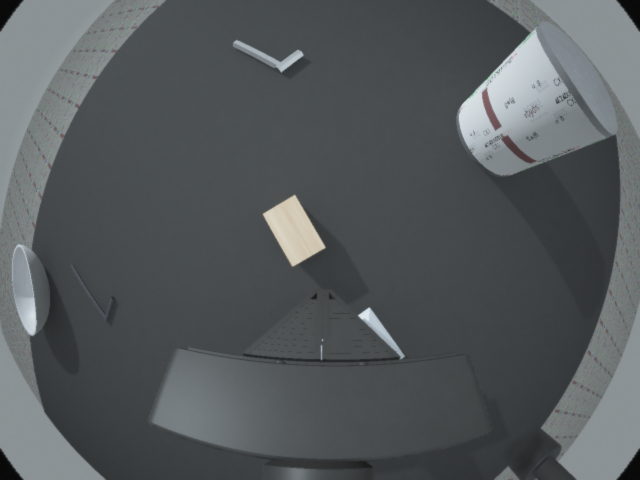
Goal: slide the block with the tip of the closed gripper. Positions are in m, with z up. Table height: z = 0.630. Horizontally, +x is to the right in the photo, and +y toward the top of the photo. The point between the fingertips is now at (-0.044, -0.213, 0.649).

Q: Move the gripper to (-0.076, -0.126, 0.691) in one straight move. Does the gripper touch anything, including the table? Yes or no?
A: No

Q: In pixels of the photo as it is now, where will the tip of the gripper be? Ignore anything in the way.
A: (251, 116)
